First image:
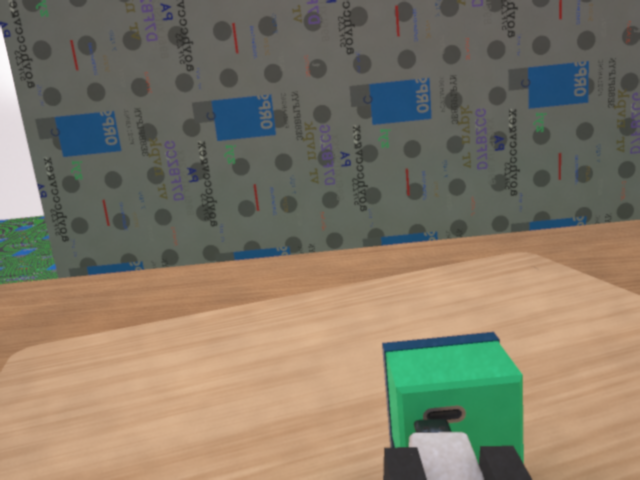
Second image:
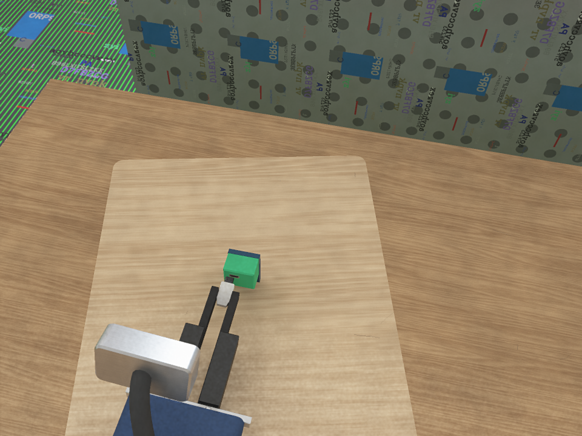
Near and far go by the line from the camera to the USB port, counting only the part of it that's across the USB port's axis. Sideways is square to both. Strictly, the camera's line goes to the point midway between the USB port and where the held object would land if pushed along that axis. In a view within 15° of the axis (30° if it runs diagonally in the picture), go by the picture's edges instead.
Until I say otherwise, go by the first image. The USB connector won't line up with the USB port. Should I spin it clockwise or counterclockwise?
Spin it 6° counterclockwise.
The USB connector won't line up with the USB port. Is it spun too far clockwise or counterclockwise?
It's spun 6° too far clockwise.
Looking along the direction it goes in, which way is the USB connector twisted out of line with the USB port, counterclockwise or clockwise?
It's twisted 6° clockwise out of line.
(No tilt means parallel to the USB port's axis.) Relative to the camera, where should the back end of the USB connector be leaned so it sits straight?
Toward the camera
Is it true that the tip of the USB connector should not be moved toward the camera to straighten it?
Yes
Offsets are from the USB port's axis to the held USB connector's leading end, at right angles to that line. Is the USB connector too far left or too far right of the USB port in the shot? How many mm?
Left, 3.7 mm
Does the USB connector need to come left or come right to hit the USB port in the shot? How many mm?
Right, 3.7 mm
